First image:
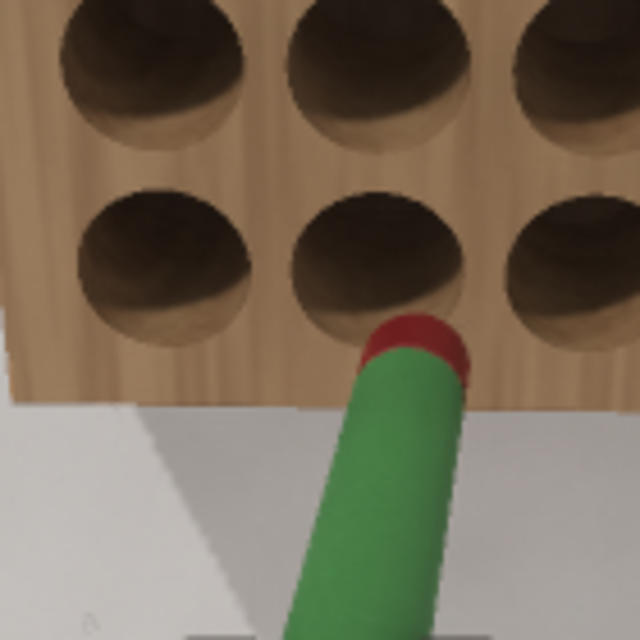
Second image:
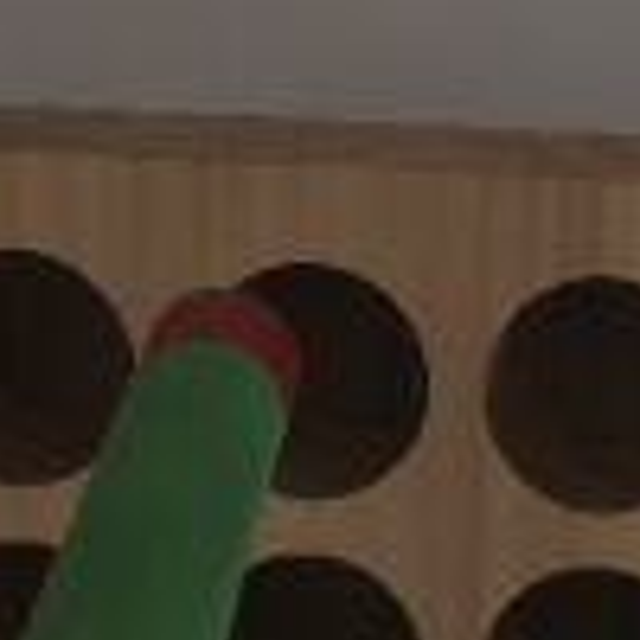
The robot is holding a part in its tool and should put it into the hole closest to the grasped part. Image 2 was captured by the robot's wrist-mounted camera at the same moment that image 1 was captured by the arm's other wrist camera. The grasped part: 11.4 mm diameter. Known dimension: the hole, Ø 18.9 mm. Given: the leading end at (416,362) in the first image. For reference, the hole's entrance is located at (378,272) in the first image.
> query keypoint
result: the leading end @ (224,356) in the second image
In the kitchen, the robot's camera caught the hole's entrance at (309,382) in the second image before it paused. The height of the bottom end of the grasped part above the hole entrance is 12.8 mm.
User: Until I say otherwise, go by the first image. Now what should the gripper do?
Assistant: Tilt the part's tail end 4° to the right and 11° further from the camera, pivoting on its leading end. Move the part 4.4 mm to the left and 3.8 mm nearer to the camera. Then guide it straight in.
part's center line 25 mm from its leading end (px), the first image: (398,446)
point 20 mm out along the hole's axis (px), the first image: (373,363)
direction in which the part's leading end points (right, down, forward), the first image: [0.08, -0.42, 0.90]
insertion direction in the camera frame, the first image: [0.02, -0.59, 0.81]
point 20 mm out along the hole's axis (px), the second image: (266,427)
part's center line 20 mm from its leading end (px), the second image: (190,454)
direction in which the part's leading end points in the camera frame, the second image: [-0.04, -0.45, 0.89]
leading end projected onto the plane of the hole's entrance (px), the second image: (254,331)
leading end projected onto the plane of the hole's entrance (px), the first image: (417,305)
